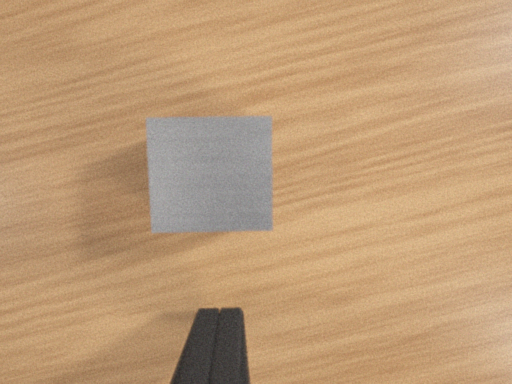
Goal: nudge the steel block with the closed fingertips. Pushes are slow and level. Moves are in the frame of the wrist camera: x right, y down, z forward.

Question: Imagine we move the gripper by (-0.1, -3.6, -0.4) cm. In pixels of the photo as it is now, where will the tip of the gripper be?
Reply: (217, 207)

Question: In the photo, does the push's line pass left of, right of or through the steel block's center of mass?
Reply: Through it

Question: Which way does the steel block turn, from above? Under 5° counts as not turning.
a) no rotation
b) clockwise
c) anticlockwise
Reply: a
